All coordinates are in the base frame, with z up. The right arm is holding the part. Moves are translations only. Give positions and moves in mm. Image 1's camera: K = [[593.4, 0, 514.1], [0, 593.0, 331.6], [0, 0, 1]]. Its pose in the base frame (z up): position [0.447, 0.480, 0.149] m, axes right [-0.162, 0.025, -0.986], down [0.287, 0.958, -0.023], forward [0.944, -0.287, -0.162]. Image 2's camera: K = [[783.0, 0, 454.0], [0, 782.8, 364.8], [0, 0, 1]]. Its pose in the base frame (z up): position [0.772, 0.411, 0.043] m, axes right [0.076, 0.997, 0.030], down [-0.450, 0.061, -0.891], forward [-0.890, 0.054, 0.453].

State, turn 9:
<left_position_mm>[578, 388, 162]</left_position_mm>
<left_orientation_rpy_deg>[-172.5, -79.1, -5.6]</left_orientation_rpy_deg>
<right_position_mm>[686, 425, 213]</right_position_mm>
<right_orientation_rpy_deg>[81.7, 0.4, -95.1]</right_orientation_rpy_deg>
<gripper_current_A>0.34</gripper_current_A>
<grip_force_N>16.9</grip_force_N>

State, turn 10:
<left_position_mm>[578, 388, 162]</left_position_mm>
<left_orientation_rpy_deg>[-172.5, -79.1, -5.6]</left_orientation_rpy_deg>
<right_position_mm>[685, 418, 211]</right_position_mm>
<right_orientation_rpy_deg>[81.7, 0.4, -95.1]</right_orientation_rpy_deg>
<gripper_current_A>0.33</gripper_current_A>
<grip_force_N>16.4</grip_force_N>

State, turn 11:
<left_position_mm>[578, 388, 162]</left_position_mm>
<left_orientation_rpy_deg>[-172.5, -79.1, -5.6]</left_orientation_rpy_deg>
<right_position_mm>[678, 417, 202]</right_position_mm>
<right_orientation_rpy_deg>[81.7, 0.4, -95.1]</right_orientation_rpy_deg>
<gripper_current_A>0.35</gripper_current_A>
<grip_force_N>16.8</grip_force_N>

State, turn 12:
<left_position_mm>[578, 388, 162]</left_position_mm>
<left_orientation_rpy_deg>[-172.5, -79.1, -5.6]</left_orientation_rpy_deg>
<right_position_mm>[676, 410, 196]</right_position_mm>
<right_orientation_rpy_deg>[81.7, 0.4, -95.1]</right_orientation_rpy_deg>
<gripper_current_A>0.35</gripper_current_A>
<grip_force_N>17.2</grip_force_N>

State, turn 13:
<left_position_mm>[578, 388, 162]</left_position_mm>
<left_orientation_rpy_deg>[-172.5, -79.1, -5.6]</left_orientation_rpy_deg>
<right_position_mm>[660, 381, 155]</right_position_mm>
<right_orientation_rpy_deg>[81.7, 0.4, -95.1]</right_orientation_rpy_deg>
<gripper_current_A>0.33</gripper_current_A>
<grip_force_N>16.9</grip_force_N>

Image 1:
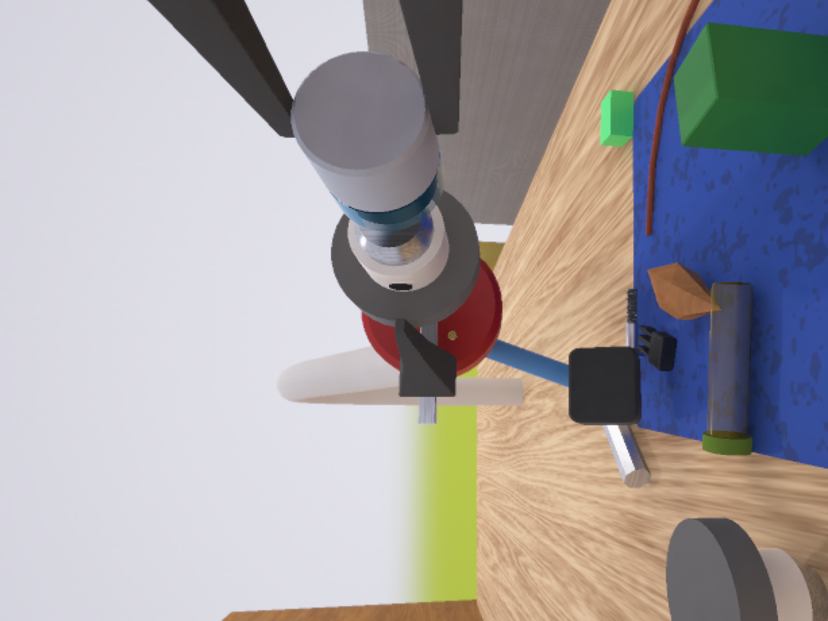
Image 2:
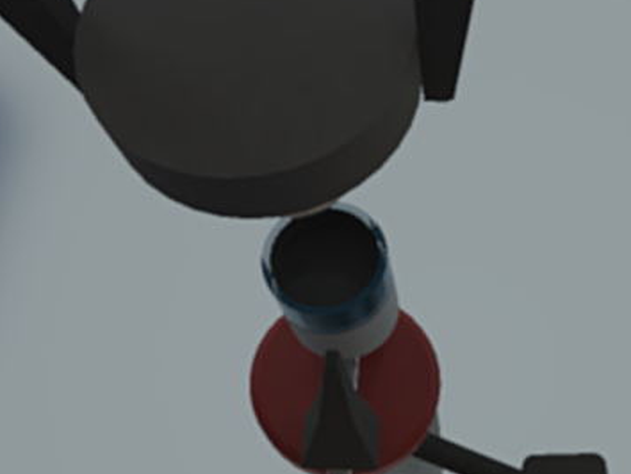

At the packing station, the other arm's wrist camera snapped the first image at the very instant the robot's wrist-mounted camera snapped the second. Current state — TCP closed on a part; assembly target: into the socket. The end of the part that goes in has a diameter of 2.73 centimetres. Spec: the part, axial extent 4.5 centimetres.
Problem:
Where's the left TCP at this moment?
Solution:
[578, 388, 162]
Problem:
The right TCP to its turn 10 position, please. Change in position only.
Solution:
[25, 37, 56]
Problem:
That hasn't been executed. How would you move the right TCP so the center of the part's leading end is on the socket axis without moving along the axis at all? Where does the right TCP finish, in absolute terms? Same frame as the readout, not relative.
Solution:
[659, 382, 150]
